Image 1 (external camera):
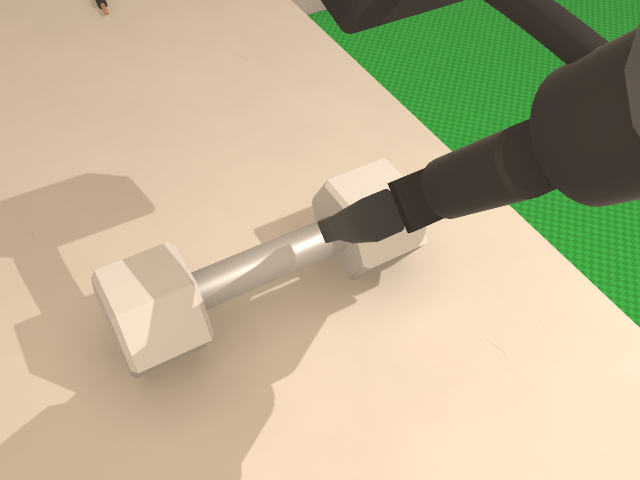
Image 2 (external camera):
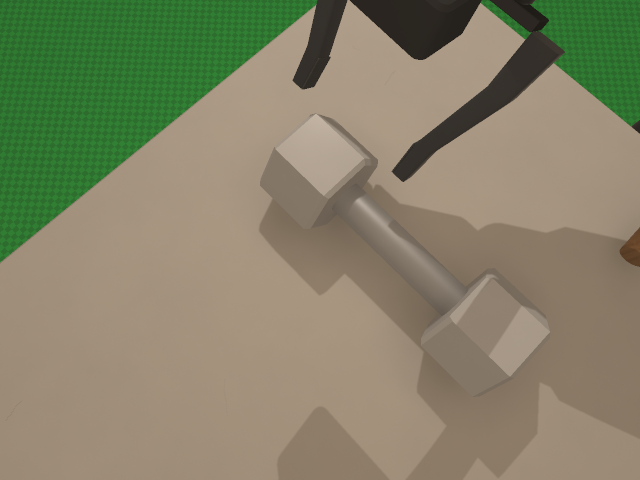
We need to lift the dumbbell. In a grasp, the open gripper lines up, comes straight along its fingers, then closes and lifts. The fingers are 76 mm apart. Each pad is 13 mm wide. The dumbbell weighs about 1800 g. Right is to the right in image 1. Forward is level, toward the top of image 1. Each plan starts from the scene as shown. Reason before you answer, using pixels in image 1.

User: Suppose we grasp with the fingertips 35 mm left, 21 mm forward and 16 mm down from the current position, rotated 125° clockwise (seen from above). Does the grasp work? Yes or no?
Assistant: Open fingertips: (326, 243) and (335, 158)
Their height above the table: 51 mm
Way in: clear.
The fingers overlap it by 9 mm from their tips.
They meet a corner or a slope.
That's too steep for friction to hold.
Answer: No

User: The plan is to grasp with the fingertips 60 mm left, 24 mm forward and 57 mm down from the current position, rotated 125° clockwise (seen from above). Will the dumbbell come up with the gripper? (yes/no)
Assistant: Open fingertips: (284, 280) and (297, 197)
Their height above the table: 11 mm
Way in: a finger hits the dumbbell at (229, 258).
Answer: no
